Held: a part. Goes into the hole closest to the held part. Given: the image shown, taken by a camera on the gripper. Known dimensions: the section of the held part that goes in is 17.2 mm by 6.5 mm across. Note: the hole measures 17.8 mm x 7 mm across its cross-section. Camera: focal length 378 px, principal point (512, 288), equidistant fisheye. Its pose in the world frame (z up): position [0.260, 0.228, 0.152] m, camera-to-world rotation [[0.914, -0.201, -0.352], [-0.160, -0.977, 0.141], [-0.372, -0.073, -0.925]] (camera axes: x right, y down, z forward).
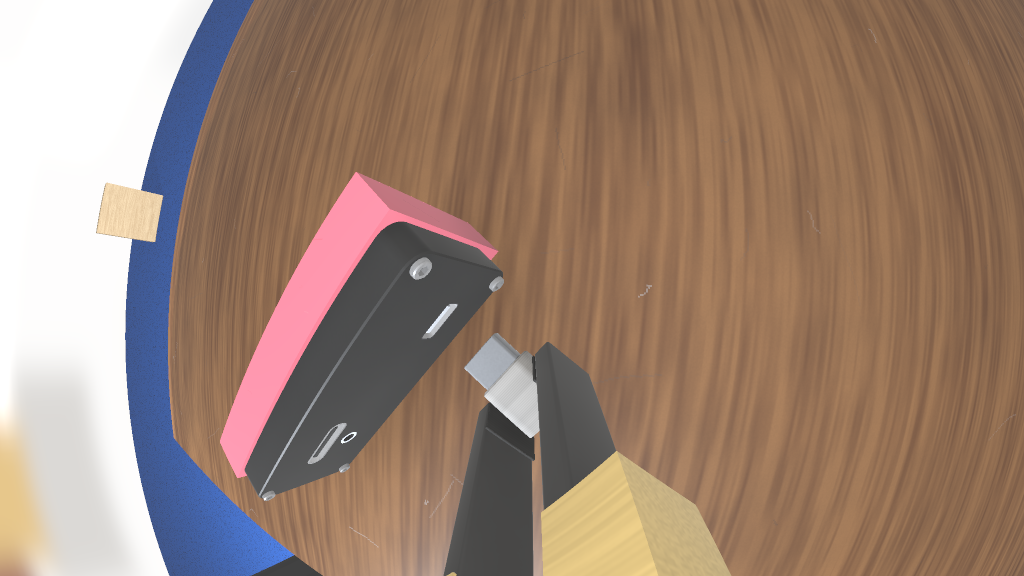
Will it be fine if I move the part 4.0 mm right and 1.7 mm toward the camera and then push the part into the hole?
Not yet. That move goes the wrong way. Swing the part's rear end 4° left and 9° toward the camera, pivoting on its tip. Shift the part 4.0 mm left and 1.7 mm toward the camera. Then guide it straight in.
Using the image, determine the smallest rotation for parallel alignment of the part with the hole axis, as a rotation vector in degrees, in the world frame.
[-8, -6, 0]
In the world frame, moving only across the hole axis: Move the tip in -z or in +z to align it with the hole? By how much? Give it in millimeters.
+z, 3.1 mm
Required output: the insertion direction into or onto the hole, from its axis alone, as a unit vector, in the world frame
[-0.60, 0.80, 0.00]
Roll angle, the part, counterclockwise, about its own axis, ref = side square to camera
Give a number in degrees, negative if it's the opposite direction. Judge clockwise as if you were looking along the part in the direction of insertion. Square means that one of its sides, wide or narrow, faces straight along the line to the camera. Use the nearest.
+21
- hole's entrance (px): (439, 321)
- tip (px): (480, 350)
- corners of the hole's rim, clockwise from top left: (448, 303), (458, 304), (431, 337), (420, 338)
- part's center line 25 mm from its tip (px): (531, 397)
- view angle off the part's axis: 84°
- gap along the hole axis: 18.2 mm
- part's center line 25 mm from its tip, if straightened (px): (527, 401)
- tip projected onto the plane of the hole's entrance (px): (448, 315)
